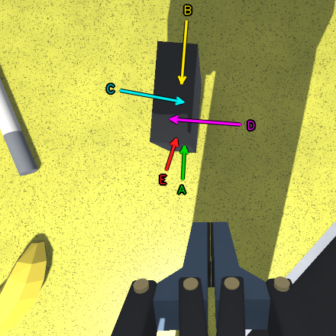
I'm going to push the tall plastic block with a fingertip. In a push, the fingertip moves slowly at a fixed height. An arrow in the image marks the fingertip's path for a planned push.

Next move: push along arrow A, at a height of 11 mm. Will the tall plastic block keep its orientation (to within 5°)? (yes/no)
yes
